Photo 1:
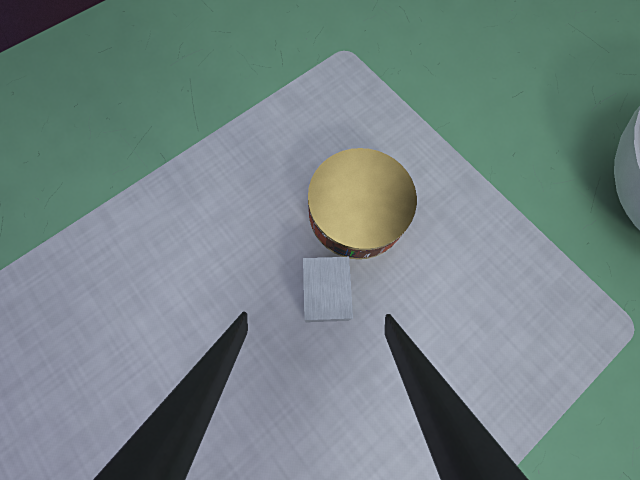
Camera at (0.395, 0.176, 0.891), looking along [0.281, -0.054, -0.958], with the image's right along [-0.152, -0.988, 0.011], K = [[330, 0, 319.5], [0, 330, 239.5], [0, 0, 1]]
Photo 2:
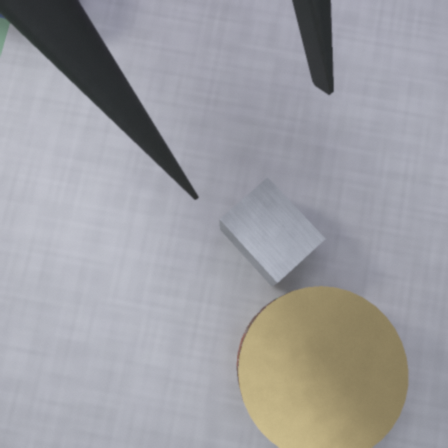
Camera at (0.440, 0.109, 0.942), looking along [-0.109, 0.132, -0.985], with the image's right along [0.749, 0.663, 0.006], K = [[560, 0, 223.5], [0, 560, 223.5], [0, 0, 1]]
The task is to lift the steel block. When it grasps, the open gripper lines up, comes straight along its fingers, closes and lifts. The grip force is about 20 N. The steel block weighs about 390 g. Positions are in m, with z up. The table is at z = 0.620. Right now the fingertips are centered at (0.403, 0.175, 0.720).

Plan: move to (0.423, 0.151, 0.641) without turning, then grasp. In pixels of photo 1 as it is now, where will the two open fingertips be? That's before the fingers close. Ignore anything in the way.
(297, 295) and (388, 296)

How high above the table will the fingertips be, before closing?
0.021 m

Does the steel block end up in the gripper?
Yes

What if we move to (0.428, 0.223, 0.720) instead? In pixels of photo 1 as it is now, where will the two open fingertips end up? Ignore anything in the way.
(149, 285) and (283, 287)

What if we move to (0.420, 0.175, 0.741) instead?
(235, 280) and (386, 282)

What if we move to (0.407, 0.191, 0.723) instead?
(213, 317) and (352, 319)

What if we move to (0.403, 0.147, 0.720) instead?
(302, 313) and (437, 315)

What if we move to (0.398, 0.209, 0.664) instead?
(213, 341) and (318, 343)

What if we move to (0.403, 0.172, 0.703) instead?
(258, 322) and (382, 324)

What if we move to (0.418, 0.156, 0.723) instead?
(279, 285) and (415, 287)

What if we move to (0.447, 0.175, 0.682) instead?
(253, 255) and (359, 257)
